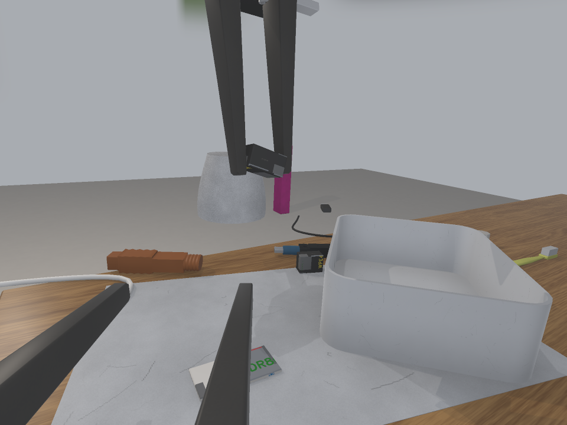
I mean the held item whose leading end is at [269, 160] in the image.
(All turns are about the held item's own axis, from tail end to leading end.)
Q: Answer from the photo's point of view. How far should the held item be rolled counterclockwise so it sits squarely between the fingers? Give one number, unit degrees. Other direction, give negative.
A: 17.4
